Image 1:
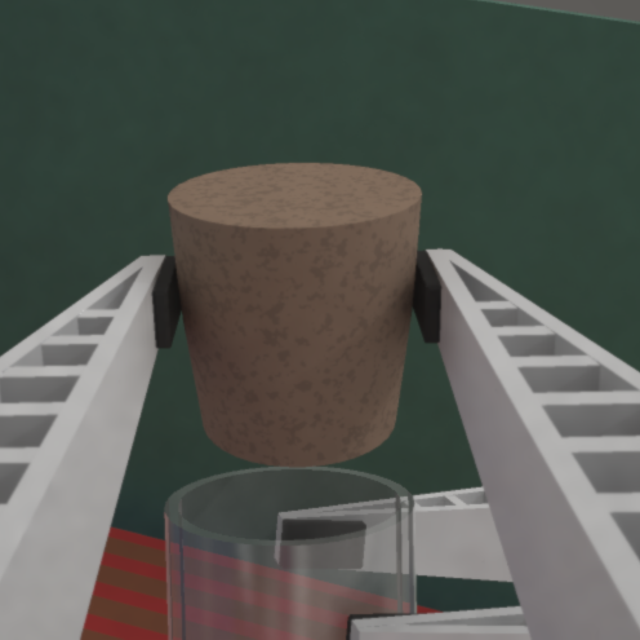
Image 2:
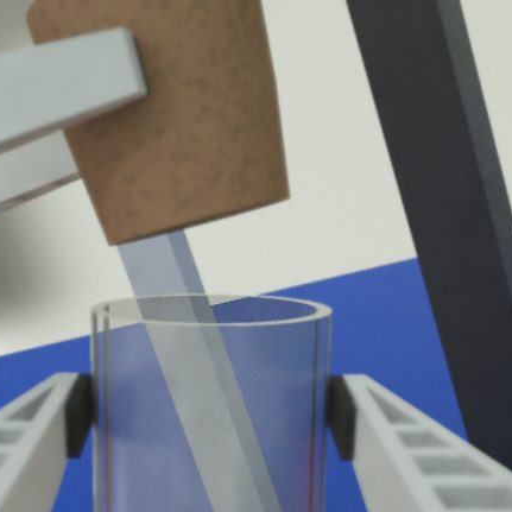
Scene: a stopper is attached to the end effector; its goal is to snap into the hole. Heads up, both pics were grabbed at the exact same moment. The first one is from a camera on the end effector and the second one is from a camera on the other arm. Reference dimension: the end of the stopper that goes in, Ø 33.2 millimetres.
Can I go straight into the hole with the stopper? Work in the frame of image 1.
No. Tilt the stopper's back end 16° farther from the camera, pivoting on its leading end. Shift the stopper 1.8 mm left and 1.5 mm farther from the camera. Then guide it straight in.
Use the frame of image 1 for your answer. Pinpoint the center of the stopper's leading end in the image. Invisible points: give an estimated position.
(299, 416)
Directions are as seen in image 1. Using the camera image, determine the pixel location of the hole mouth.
(289, 500)
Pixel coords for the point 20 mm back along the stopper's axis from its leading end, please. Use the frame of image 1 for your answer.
(296, 292)
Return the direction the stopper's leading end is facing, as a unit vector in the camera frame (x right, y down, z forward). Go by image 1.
[0.02, 0.95, 0.32]
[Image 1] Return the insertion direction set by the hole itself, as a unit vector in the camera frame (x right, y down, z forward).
[0.02, 1.00, 0.05]
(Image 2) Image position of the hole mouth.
(211, 307)
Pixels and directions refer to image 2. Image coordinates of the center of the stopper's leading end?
(199, 222)
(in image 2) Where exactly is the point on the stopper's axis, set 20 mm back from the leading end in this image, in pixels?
(166, 93)
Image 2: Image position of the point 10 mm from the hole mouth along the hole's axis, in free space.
(211, 244)
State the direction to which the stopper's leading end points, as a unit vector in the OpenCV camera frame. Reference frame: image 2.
[0.25, 0.96, 0.12]
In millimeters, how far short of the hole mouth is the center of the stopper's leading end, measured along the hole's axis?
13.4 mm
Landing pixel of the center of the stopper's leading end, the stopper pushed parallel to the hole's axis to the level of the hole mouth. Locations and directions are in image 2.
(198, 308)
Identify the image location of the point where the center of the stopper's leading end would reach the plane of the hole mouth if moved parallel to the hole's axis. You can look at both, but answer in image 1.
(301, 503)
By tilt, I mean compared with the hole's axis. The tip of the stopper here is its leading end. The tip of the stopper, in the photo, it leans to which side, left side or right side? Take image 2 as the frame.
right
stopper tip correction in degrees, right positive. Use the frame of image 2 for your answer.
-15
